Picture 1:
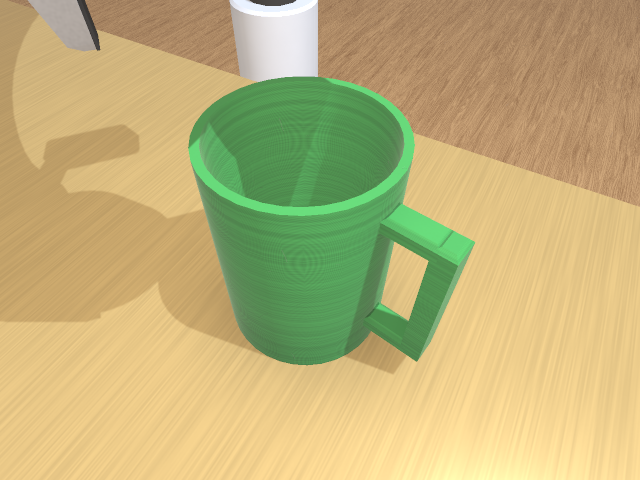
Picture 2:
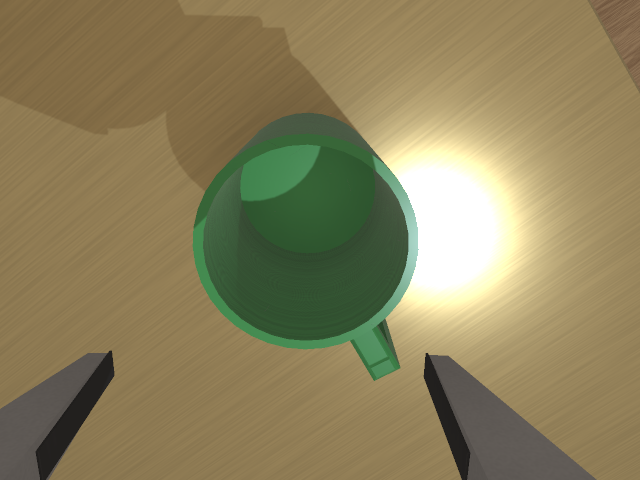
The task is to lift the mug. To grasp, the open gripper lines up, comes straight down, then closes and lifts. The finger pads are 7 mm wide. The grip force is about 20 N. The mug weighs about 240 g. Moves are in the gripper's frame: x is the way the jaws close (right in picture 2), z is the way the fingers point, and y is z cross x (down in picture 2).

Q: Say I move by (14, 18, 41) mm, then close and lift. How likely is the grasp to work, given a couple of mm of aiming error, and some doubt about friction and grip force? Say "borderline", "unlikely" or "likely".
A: unlikely

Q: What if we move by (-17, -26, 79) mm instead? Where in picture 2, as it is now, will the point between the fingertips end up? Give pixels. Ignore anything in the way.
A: (240, 199)

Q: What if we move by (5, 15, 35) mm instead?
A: (293, 350)

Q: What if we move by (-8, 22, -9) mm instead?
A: (239, 457)

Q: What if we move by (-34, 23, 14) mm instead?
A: (160, 405)
